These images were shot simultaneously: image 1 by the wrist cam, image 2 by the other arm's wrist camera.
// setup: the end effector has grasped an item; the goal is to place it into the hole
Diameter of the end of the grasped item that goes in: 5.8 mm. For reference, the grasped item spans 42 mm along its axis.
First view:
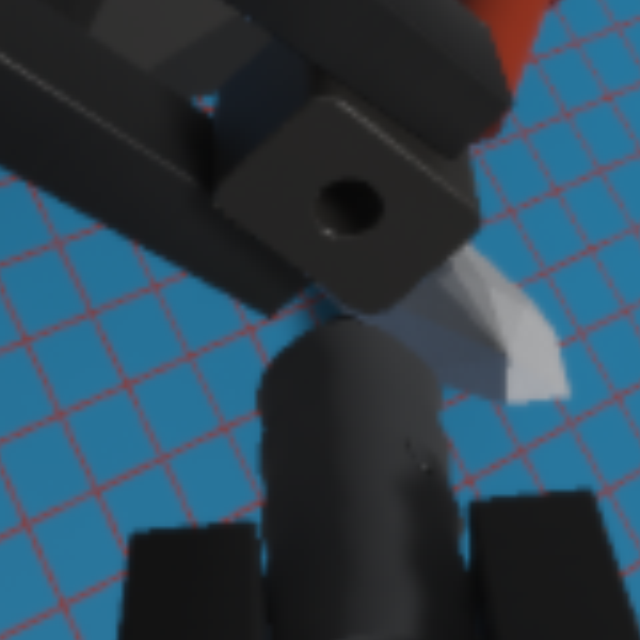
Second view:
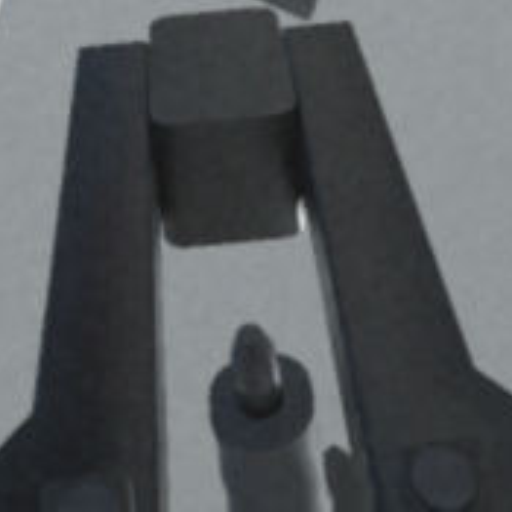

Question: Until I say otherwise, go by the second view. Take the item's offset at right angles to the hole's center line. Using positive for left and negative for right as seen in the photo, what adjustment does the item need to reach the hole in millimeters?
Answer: +0.7 mm
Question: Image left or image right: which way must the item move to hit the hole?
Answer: Image left
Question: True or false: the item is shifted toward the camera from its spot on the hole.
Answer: True
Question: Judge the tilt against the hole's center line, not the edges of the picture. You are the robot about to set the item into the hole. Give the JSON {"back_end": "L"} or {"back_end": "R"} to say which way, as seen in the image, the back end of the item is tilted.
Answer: {"back_end": "R"}
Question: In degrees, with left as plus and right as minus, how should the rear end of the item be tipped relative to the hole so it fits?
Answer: +4.4°
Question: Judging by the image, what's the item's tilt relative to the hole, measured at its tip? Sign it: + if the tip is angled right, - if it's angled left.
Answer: -4.4°
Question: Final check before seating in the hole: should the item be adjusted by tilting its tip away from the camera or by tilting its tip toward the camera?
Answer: It should be adjusted by tilting its tip 3.1° toward the camera.
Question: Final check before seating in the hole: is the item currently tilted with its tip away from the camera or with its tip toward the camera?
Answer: It is tilted with its tip 3.1° away from the camera.
